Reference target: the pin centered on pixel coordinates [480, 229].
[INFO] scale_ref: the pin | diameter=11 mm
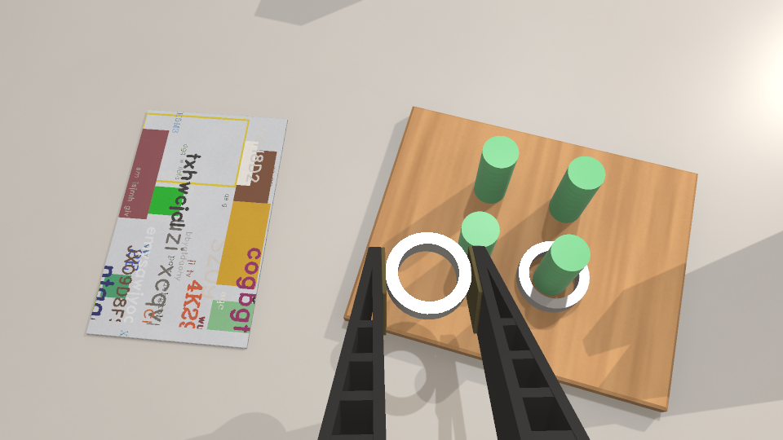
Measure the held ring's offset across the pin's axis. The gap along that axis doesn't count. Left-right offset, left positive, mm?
11.6 mm

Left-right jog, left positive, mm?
-11.6 mm

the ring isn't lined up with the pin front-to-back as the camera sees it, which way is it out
forward, toward the camera

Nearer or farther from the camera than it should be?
nearer

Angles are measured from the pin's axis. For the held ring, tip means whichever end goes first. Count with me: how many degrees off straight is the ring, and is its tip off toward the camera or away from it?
3.4 degrees, toward the camera.

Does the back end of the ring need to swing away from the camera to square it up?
No

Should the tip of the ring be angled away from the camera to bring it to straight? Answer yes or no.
yes
